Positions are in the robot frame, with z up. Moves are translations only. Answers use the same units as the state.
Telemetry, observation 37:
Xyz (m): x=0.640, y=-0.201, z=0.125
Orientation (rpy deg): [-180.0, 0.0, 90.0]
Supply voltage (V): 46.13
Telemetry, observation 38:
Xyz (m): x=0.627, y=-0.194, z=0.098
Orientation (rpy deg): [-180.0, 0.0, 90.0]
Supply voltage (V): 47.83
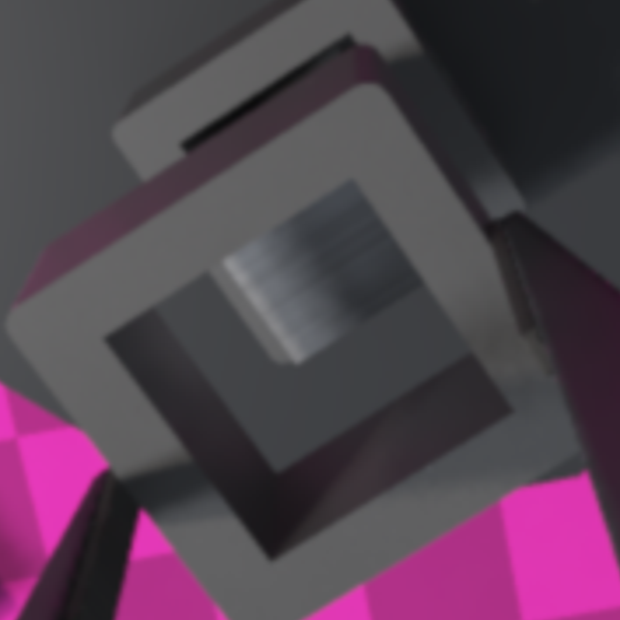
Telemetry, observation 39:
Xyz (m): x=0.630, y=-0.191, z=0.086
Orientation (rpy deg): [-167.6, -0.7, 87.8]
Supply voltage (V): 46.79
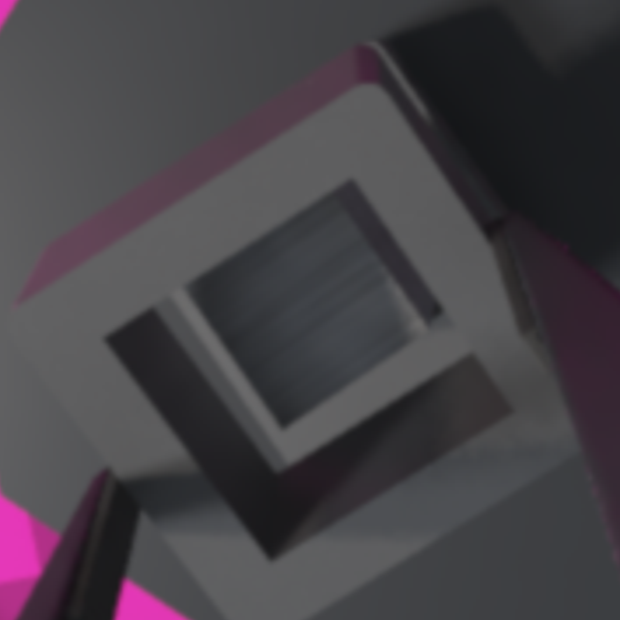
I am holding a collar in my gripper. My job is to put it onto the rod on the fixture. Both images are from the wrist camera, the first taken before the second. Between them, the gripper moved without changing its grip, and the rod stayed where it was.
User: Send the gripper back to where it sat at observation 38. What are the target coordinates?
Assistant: x=0.627, y=-0.194, z=0.098
